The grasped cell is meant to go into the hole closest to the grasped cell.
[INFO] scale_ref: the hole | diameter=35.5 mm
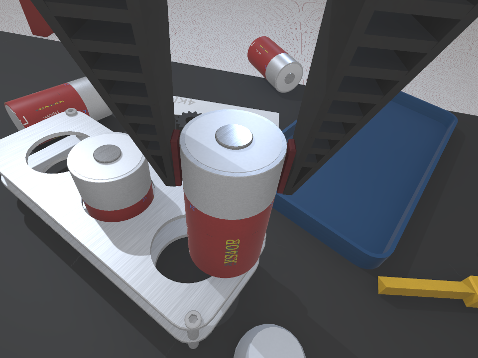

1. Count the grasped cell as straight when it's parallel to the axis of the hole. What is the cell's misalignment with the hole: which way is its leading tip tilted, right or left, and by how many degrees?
Right, 2 degrees

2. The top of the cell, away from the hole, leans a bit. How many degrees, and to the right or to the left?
2° to the left

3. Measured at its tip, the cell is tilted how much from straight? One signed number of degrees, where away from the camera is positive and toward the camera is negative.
-2°

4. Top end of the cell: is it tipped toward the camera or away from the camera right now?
away

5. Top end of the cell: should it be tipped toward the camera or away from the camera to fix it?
toward

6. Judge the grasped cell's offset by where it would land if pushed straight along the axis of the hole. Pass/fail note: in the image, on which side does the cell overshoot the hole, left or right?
Right
